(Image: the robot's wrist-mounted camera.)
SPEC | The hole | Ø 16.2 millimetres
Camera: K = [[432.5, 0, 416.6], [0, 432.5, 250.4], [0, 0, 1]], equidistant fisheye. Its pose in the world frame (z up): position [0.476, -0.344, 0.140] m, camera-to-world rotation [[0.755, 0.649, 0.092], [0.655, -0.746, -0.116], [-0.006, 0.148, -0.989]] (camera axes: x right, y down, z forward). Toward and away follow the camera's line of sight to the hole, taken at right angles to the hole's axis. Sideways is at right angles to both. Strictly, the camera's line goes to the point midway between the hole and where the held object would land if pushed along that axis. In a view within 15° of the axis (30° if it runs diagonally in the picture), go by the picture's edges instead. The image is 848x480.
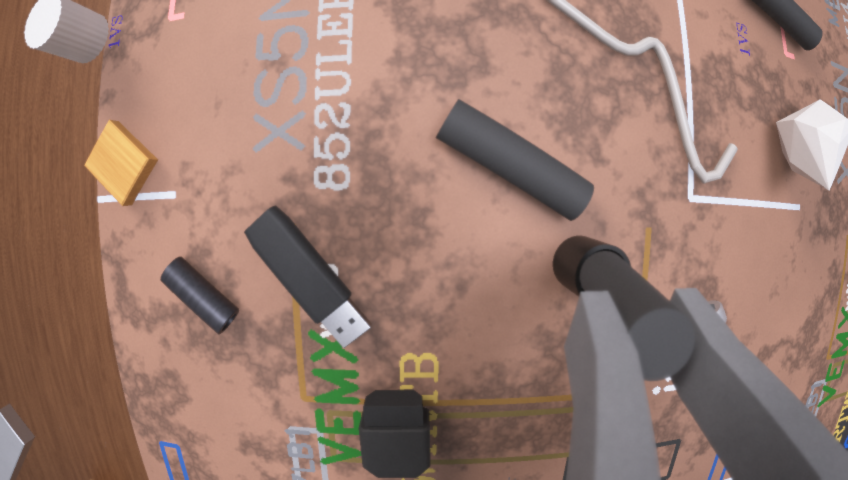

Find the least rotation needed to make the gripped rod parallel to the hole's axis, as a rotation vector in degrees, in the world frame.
[-10, 7, 0]

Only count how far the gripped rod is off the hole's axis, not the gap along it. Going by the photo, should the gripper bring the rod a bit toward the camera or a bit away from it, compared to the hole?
A bit away from the camera, 2.2 mm.

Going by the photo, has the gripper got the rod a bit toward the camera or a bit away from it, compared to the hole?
A bit toward the camera, 2.2 mm.

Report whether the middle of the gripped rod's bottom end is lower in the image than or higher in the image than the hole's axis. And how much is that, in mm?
Higher, 0.1 mm

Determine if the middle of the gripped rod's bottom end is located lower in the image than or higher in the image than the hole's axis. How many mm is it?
Higher, 0.1 mm
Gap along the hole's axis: 3.9 mm

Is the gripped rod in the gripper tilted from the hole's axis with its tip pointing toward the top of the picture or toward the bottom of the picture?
Up

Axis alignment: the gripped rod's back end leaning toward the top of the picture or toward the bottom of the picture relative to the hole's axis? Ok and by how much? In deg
Down, 7°

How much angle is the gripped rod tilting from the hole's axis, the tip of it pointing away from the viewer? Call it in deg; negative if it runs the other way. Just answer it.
+9

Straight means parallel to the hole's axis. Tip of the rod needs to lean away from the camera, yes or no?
No
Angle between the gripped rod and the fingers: 25°
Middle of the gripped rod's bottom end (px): (603, 275)

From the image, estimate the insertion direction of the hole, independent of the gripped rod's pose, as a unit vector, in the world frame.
[0.00, 0.00, -1.00]
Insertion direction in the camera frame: [0.01, -0.15, 0.99]

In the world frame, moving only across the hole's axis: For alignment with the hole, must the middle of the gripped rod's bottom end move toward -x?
No
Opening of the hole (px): (604, 276)
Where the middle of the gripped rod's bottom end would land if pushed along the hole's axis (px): (598, 272)
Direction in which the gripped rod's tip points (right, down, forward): [0.20, -0.20, 0.96]
